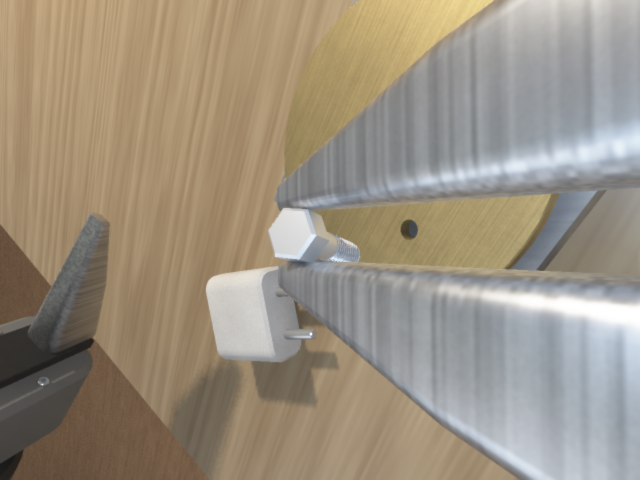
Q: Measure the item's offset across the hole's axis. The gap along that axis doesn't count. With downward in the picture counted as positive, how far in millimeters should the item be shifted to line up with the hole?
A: -5 mm
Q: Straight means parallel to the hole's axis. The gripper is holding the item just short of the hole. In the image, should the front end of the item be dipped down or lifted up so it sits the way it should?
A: up
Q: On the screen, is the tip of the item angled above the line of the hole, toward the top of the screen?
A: No
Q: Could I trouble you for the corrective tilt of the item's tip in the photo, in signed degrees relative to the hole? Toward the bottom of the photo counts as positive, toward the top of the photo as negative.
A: -13°
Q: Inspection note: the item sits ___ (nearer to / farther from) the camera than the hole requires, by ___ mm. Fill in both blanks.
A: Nearer to, 11 mm
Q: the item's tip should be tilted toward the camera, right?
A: yes
